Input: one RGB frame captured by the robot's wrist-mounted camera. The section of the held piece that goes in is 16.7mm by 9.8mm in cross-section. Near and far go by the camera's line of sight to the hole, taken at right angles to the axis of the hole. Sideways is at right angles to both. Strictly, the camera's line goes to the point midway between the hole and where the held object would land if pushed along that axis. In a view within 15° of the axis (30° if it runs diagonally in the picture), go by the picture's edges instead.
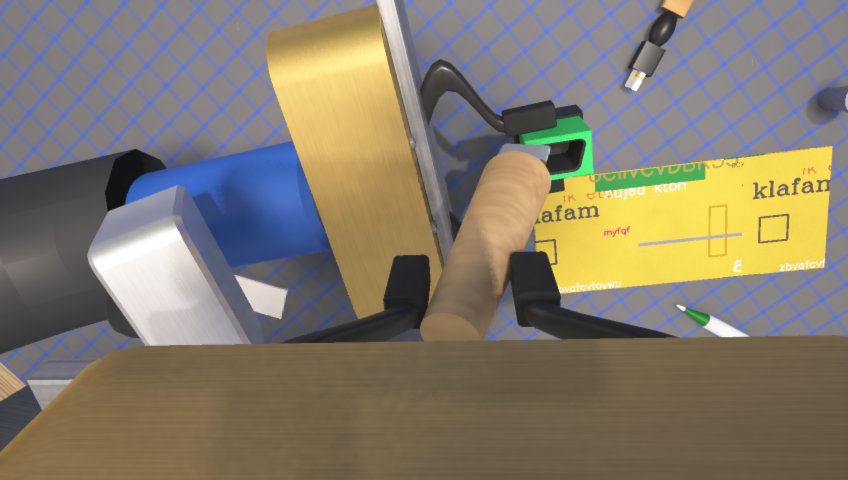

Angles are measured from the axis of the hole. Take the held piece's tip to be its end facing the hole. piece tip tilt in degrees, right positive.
16.9
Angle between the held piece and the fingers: 17.3°
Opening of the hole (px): [559, 158]
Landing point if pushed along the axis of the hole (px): [525, 154]

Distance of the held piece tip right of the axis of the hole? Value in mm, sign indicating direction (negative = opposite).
-10.0

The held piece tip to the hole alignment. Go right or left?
Right

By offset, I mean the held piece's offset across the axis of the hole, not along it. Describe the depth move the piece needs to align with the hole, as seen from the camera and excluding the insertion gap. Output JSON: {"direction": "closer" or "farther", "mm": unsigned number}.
{"direction": "farther", "mm": 7.1}

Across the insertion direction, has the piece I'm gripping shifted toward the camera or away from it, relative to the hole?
It has shifted toward the camera.
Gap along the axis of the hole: 2.9 mm
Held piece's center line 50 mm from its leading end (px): [495, 230]
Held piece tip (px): [526, 156]

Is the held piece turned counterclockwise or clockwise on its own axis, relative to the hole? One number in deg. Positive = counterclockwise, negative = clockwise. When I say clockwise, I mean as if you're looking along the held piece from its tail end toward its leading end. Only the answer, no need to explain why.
-6.6
